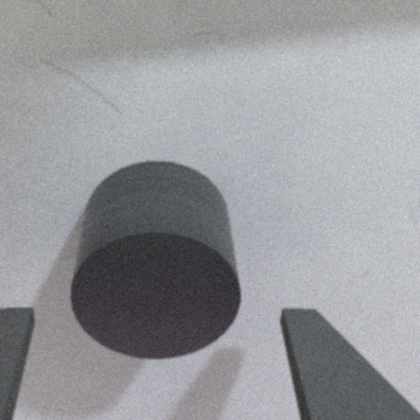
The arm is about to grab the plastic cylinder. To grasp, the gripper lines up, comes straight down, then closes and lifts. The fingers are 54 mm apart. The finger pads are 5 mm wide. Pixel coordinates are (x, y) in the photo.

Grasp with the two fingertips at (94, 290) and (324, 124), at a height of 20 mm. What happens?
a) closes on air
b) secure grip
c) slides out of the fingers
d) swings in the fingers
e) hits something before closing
e
